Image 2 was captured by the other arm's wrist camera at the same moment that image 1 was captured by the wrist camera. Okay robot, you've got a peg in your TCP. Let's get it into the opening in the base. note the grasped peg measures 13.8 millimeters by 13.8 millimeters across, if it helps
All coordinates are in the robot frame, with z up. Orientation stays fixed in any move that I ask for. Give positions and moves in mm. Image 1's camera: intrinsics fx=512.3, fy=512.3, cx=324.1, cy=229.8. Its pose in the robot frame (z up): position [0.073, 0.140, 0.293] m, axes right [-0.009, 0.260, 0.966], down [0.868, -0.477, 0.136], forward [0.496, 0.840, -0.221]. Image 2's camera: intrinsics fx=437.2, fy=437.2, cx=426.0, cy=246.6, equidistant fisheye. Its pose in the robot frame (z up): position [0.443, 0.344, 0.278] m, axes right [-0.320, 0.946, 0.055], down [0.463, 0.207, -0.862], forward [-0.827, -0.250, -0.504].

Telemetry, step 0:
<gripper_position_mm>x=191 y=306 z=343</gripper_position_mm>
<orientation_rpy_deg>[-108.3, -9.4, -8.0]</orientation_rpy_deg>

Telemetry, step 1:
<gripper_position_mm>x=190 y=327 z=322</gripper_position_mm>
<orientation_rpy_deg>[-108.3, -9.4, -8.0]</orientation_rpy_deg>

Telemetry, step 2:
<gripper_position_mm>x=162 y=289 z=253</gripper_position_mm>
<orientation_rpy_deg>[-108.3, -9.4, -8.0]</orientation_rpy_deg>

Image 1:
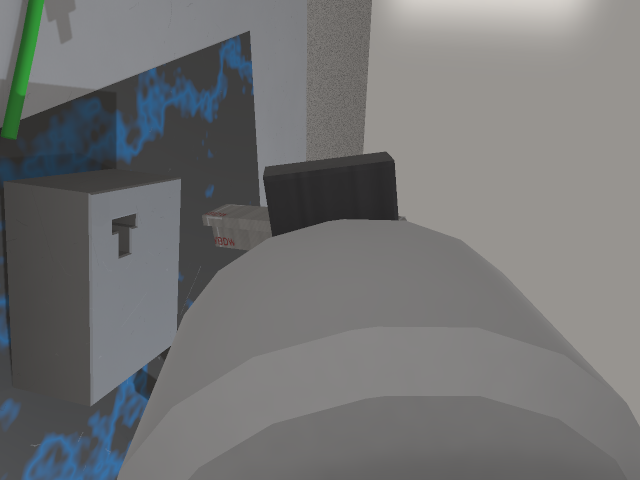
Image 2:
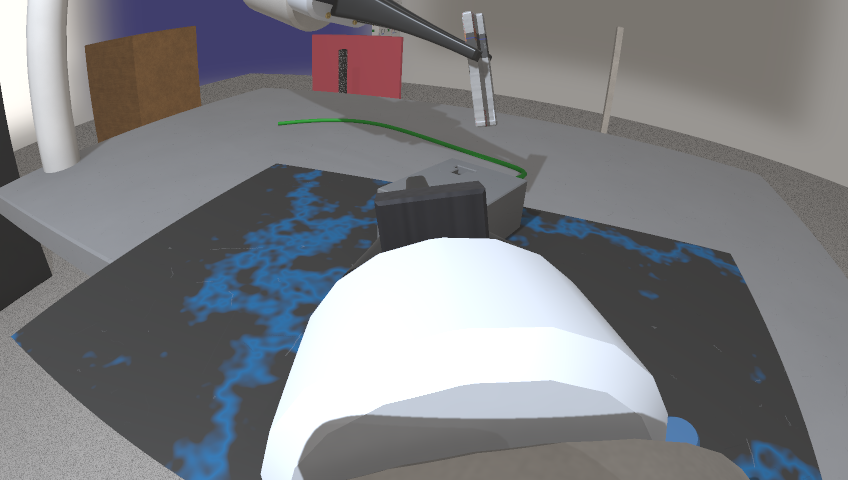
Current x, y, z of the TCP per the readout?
x=162 y=289 z=253

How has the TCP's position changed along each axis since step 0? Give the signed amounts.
x=-29 y=-17 z=-90

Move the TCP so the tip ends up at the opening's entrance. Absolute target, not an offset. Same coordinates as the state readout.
x=164 y=277 z=221

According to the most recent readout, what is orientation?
[-108.3, -9.4, -8.0]
